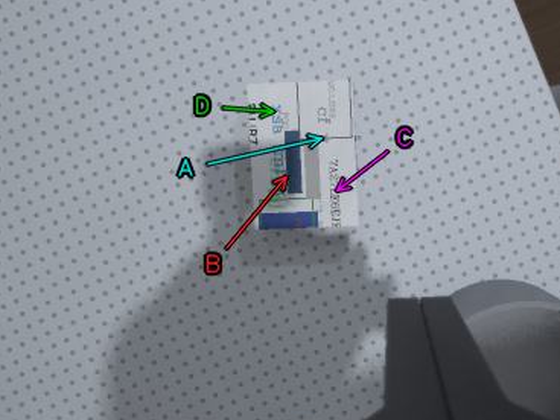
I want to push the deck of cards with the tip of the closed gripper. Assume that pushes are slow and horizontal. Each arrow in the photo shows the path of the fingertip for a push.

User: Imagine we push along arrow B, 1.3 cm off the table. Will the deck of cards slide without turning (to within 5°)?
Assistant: No.
